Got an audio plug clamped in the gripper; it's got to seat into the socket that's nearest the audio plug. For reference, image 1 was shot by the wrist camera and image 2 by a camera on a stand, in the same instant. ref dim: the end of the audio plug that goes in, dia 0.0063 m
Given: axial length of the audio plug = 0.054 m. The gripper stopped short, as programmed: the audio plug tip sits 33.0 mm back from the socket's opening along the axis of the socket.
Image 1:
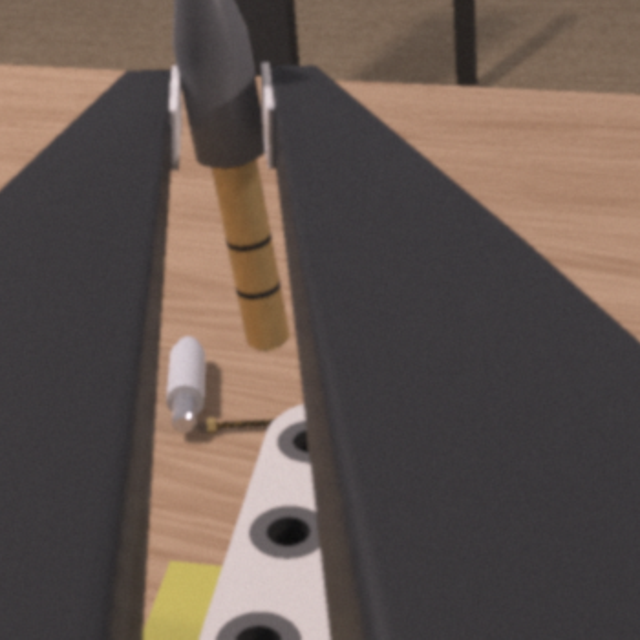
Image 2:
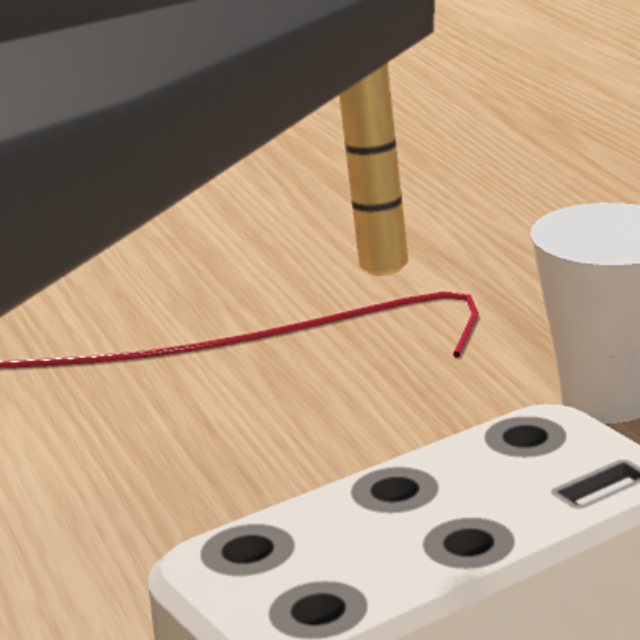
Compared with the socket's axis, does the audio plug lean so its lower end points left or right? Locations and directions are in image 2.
right
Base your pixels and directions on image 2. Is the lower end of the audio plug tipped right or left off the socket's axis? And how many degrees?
3° right
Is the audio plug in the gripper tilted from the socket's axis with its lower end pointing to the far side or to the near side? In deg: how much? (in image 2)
3° to the near side
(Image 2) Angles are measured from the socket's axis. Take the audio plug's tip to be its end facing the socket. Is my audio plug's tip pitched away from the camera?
No.
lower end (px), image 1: [269, 342]
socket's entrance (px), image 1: [288, 531]
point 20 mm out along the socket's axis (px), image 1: [276, 419]
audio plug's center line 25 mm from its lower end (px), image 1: [238, 185]
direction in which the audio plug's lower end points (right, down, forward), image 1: [0.20, 0.92, 0.33]
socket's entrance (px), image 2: [394, 489]
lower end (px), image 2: [384, 269]
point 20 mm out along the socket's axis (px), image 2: [388, 359]
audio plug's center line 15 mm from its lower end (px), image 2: [372, 158]
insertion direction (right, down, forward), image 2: [-0.02, 0.92, 0.40]
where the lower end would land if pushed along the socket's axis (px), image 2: [394, 489]
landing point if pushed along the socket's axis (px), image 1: [288, 531]
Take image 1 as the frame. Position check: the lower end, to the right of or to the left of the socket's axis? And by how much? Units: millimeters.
0 mm
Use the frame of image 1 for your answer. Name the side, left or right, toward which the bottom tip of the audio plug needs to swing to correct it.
left
